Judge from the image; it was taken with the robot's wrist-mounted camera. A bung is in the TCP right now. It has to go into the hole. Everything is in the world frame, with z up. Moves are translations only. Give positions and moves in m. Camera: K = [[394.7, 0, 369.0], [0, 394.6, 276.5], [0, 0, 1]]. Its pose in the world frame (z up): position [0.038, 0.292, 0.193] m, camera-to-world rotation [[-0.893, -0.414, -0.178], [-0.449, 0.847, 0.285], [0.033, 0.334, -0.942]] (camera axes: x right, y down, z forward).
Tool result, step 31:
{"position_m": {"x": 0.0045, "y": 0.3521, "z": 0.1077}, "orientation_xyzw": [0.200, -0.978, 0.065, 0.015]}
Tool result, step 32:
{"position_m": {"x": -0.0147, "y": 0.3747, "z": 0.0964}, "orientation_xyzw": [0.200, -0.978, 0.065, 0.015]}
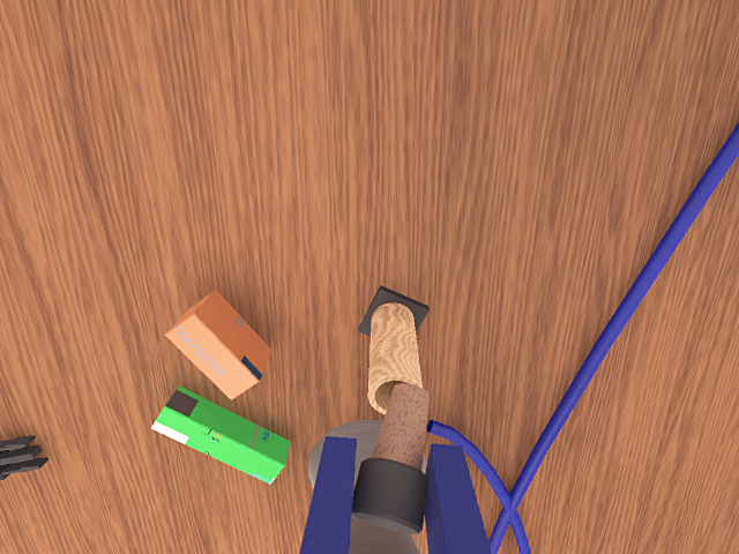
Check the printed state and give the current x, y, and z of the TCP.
{"x": -0.0147, "y": 0.3747, "z": 0.0964}
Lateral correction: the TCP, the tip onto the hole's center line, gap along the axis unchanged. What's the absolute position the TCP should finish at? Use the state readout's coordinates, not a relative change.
{"x": -0.0142, "y": 0.3849, "z": 0.0949}
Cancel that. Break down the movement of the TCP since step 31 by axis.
{"x": -0.0192, "y": 0.0226, "z": -0.0113}
